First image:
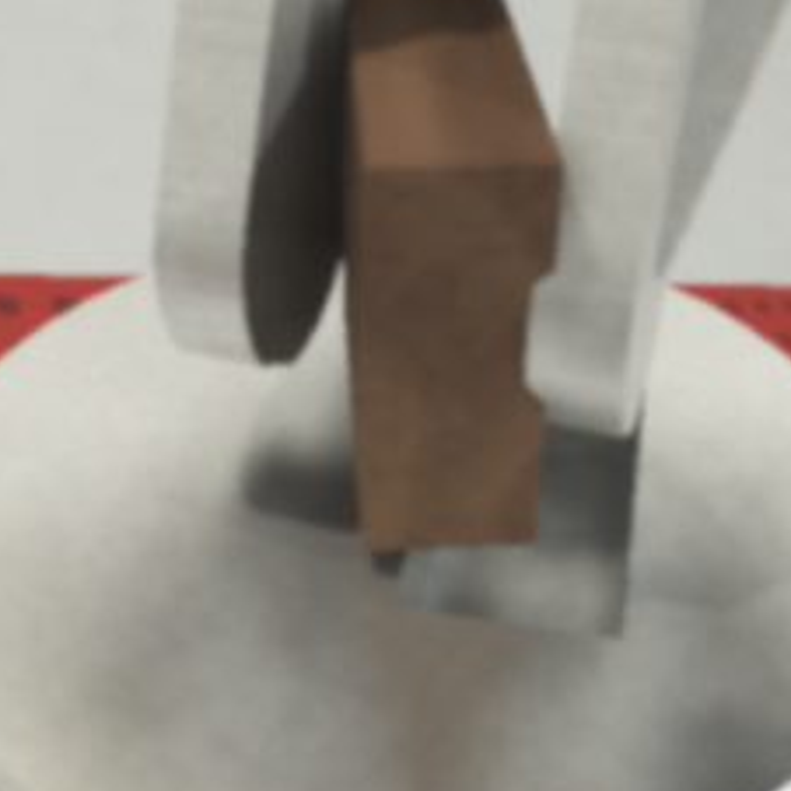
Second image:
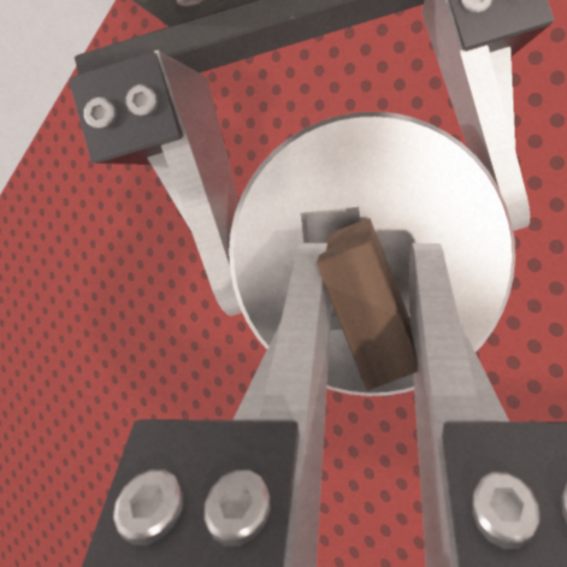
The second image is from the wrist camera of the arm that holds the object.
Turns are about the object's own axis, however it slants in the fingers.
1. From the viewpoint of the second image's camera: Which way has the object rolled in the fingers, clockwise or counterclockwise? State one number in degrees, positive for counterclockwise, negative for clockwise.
+21
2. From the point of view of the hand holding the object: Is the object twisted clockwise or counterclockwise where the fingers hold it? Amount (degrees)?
Counterclockwise, 21°
